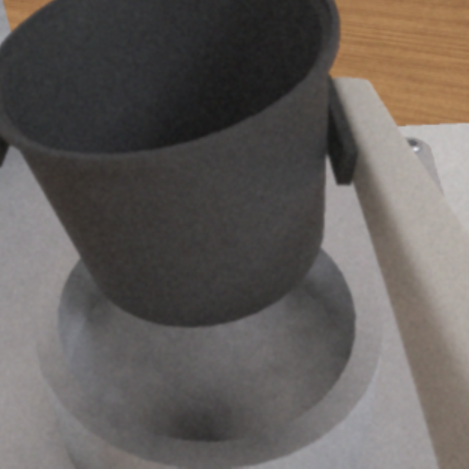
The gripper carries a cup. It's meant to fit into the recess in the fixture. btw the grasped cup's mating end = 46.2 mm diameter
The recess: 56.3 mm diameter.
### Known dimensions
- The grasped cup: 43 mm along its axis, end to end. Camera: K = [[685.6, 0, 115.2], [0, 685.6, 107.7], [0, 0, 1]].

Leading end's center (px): (200, 224)
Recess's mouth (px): (201, 301)
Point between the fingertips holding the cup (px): (170, 83)
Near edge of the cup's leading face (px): (208, 326)
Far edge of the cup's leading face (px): (194, 147)
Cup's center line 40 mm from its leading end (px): (156, 53)
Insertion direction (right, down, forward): [0.12, 0.83, 0.55]
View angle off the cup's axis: 44°
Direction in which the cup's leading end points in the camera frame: [0.25, 0.78, 0.58]
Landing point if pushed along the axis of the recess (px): (202, 267)
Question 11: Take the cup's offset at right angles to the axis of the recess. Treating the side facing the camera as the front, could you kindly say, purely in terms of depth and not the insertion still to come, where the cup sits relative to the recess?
Behind it
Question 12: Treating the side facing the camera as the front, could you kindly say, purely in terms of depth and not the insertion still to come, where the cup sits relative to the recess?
Behind it
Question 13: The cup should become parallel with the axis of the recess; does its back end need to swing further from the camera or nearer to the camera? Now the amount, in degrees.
Further, 3°
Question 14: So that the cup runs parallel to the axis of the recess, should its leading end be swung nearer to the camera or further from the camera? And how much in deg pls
Nearer, 3°
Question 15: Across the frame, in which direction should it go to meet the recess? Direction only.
left
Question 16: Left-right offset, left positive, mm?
-0.7 mm
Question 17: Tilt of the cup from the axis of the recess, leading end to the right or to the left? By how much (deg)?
Right, 7°
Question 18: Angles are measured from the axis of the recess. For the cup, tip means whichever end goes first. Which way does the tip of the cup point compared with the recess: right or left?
Right
